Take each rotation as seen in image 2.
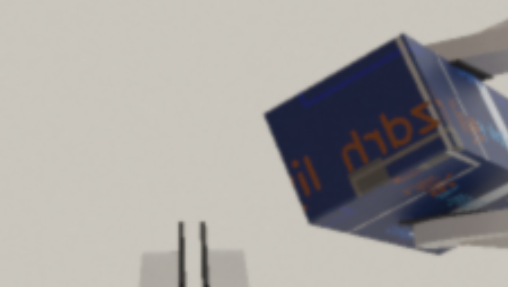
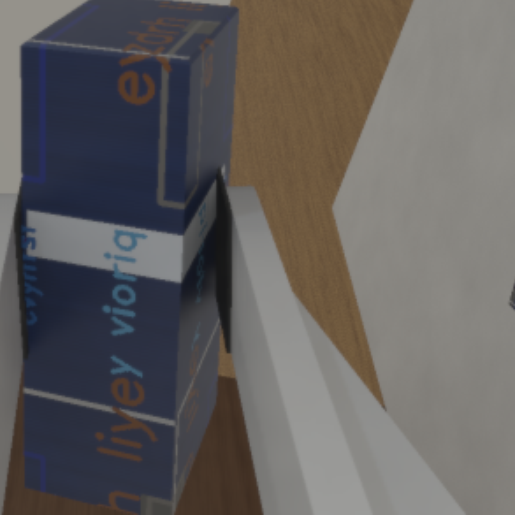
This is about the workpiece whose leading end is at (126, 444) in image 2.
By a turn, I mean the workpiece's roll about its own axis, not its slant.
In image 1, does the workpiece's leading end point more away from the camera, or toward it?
toward

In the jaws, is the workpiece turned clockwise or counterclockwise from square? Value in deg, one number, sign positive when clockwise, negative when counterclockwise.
18.5
